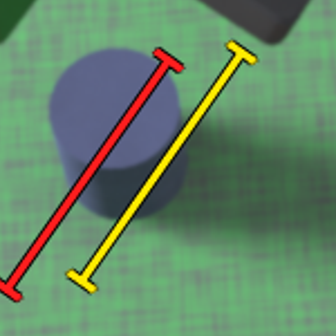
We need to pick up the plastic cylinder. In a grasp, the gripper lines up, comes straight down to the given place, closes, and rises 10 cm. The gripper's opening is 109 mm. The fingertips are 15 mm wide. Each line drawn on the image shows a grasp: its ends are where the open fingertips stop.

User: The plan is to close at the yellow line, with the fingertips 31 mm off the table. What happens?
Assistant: It slips out as the fingers close.
